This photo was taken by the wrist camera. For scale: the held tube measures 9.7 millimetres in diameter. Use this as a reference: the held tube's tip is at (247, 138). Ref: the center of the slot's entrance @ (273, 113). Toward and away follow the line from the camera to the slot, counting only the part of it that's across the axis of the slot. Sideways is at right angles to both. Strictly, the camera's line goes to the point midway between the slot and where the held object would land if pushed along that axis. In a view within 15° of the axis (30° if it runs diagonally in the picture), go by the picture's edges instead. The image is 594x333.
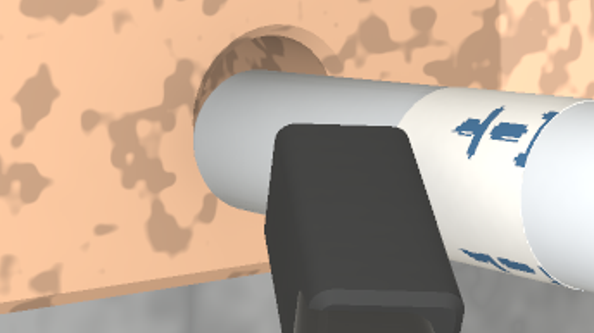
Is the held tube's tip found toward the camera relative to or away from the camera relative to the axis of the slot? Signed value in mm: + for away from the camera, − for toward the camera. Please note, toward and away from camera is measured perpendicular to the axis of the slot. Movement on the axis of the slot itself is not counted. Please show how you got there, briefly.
Tip at (247, 138), slot at (273, 113)
Gap along the axis ≈ 1.6 mm
Pushed straight in, it lands at (236, 133)
Its miss has a component of 26.5 px toward the camera
Scale that way ≈ 12.08 px/mm
Offset = 26.5 / 12.08 = 2.2 mm
Answer: -2.2
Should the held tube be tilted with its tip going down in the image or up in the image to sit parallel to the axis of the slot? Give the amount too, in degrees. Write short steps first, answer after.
Tip at (247, 138)
30 mm back along its center line: (547, 187)
If it were straight, that would be at (522, 260)
The difference has a component of 76.7 px up in the image
At about 18.81 px/mm, that's 76.7 / 18.81 = 4.1 mm
Its rear end leans asin(4.1 / 30) = 8° that way, so its tip points down in the image
Answer: up, 8°
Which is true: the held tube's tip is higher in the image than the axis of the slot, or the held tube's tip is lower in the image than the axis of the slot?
lower
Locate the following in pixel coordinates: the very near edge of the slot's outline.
(211, 87)
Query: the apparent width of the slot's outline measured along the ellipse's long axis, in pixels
154 px
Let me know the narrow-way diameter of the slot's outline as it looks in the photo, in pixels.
131 px
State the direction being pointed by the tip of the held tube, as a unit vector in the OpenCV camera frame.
[-0.45, 0.00, 0.89]
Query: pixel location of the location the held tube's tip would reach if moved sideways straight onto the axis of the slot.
(285, 118)
